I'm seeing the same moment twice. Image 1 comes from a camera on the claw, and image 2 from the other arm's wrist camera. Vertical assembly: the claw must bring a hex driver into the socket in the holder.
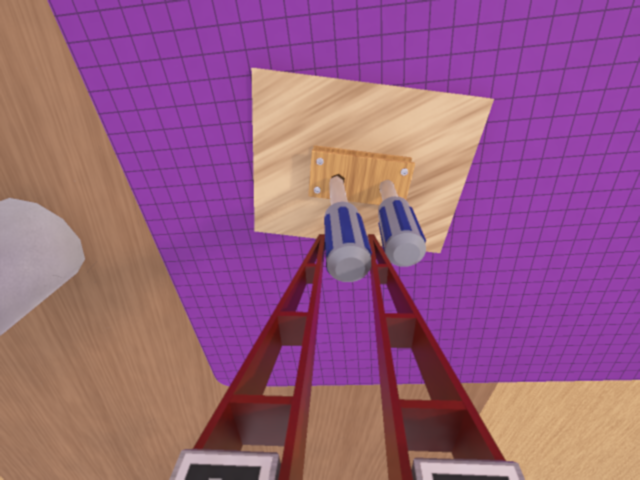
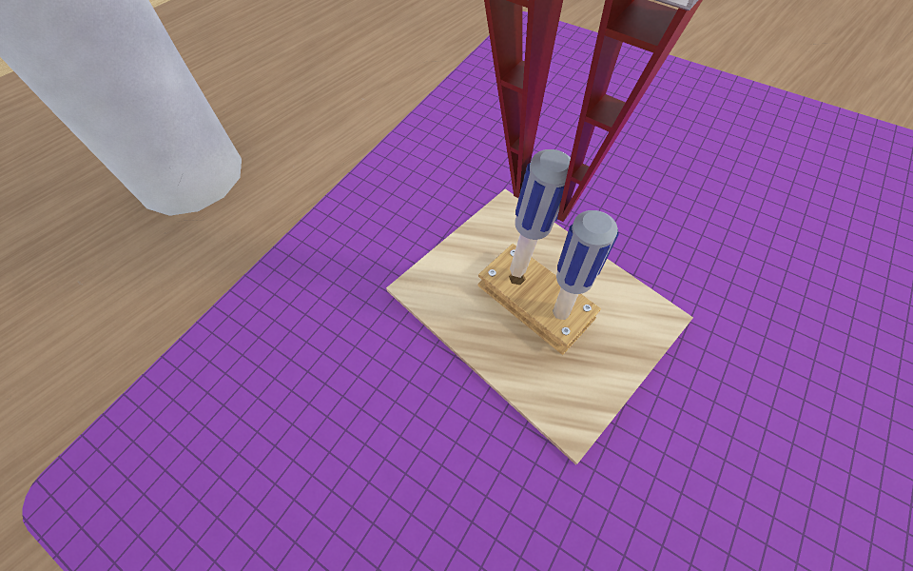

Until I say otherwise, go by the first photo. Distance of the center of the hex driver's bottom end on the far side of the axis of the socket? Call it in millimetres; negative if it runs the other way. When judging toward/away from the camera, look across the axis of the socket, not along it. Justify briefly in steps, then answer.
The first photo: tip at (335, 182), socket at (337, 180)
The second photo: tip at (517, 271), socket at (517, 277)
Let g be the gap along the axis, d the offset away from the first photo's camera, and s the offset to the right in the first photo
s ≈ -1.0 mm
In the first photo it looks 1.2 mm out along the axis: 0.34 g + 0.94 d + 0.01 s = 1.2
In the second photo it looks 3.7 mm out along the axis: 0.52 g - 0.74 d - 0.42 s = 3.7
Solving: g = 5.4 mm, d = -0.7 mm
Answer: -0.7

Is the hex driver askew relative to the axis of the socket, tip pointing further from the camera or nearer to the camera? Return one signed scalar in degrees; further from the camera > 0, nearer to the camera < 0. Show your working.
Tip at (335, 182)
50 mm back along its center line: (342, 222)
If it were straight, that would be at (332, 220)
The difference has a component of 0.9 px further from the camera
At about 1.9 px/mm, that's 0.9 / 1.9 = 0.5 mm
Its back end leans asin(0.5 / 50) = 1° that way, so its tip points nearer to the camera
Answer: -1

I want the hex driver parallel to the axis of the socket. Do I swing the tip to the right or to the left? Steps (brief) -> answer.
Tip at (335, 182)
50 mm back along its center line: (342, 222)
If it were straight, that would be at (332, 220)
The difference has a component of 9.9 px to the right
At about 2.14 px/mm, that's 9.9 / 2.14 = 4.6 mm
Its back end leans asin(4.6 / 50) = 5° that way, so its tip points to the left
Answer: Right
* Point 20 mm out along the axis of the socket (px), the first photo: (336, 193)
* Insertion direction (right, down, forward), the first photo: [0.04, -0.51, 0.86]
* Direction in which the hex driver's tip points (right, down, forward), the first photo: [-0.05, -0.53, 0.85]
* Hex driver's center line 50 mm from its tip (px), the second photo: (535, 218)
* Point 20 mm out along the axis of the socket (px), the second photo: (520, 258)
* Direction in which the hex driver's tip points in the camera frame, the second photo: [-0.03, 0.44, 0.90]
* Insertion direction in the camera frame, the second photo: [0.03, 0.50, 0.87]
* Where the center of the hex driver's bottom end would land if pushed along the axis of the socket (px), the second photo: (516, 276)
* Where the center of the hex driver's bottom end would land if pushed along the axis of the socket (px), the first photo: (336, 179)
